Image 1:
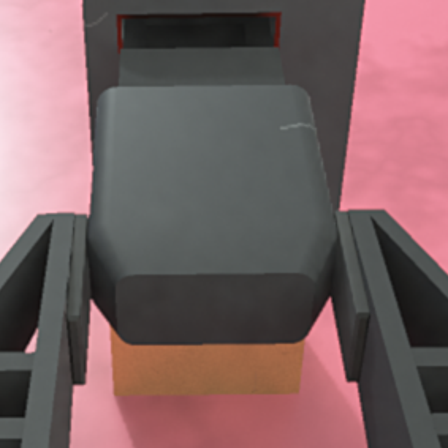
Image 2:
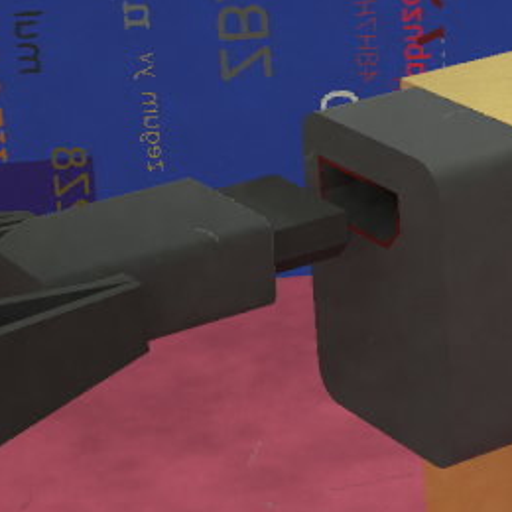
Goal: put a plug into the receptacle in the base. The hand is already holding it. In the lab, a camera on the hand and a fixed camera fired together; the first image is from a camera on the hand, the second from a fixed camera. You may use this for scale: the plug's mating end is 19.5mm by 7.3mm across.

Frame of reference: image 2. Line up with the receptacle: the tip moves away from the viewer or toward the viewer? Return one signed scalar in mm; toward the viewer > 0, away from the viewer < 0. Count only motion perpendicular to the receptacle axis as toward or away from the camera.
+0.1
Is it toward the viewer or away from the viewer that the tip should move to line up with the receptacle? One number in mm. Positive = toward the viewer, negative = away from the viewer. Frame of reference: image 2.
+0.1
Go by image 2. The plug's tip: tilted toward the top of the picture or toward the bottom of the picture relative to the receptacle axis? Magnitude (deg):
0°
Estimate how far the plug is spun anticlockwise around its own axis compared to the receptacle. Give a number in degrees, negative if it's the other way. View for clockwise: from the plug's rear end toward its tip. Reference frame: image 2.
0
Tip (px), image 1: [199, 72]
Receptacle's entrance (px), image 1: [198, 43]
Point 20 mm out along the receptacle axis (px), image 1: [203, 129]
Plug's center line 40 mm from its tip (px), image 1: [212, 288]
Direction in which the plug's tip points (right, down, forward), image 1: [0.00, -0.64, 0.77]
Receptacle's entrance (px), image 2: [359, 204]
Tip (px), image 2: [313, 216]
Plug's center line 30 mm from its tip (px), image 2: [113, 272]
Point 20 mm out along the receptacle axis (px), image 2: [231, 239]
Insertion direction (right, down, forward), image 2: [0.80, -0.20, 0.57]
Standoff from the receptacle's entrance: 7.2 mm
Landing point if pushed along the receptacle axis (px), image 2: [358, 204]
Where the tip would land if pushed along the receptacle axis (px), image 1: [197, 43]
